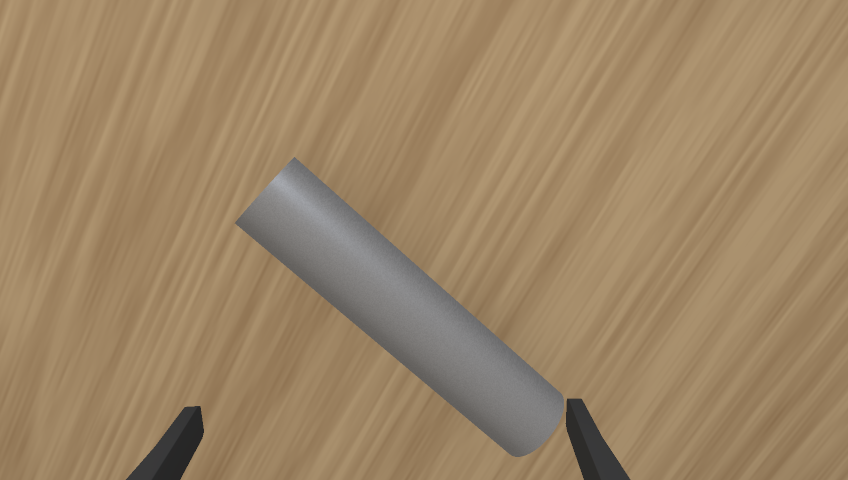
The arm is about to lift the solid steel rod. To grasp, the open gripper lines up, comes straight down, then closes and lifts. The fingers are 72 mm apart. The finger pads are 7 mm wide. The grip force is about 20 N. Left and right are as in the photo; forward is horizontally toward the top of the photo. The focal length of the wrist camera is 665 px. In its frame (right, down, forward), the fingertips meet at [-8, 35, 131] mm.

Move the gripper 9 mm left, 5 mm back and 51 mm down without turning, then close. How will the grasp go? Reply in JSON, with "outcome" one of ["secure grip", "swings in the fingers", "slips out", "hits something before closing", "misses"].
{"outcome": "slips out"}

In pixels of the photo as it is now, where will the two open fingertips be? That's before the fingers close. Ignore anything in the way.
[229, 331] and [492, 326]
